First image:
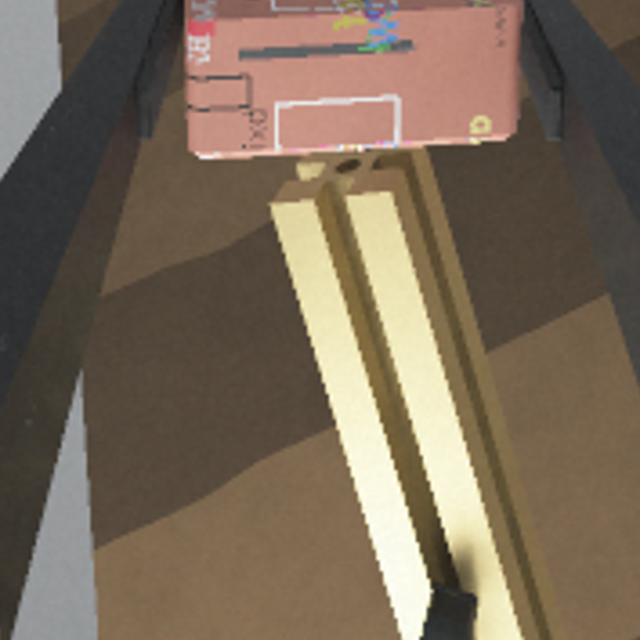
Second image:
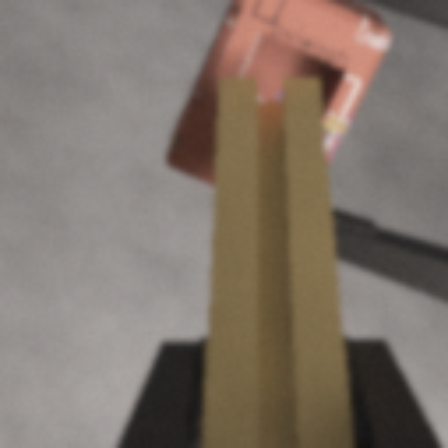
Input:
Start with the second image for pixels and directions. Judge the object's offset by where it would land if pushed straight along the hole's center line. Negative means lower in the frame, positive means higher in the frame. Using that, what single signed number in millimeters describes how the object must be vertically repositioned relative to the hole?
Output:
+2 mm
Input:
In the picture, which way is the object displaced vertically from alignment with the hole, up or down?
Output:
Down
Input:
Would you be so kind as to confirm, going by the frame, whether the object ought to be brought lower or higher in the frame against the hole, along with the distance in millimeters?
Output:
Higher, 2 mm
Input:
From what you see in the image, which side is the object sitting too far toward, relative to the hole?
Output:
The left
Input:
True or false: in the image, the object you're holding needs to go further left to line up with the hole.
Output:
False
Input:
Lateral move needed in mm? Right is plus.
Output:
3 mm
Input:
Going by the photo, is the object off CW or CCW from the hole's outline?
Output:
It's off 24.4° CCW.
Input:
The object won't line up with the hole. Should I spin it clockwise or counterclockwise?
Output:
Spin it 24.4° clockwise.
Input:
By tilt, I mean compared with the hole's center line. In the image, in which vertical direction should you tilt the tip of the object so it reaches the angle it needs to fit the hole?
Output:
Down
